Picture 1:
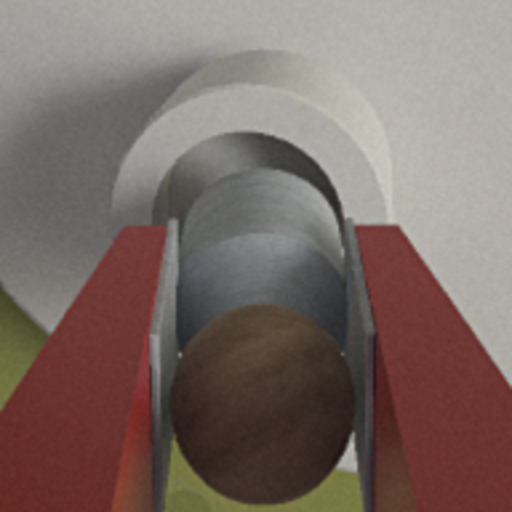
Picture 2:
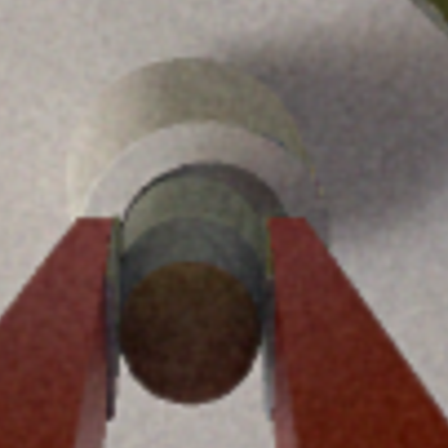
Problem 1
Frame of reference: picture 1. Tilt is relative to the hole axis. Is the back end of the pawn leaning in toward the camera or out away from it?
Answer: away

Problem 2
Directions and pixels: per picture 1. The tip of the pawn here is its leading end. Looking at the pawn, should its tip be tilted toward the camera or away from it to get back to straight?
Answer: away

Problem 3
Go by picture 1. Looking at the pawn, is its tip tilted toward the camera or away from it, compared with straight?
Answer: toward

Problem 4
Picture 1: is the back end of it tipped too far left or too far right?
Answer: right

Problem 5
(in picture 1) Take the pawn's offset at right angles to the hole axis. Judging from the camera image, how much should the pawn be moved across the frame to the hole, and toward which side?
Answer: 1.6 mm toward the left

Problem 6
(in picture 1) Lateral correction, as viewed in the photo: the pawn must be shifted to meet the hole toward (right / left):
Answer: Left

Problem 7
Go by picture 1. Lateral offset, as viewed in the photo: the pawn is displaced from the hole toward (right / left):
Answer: Right
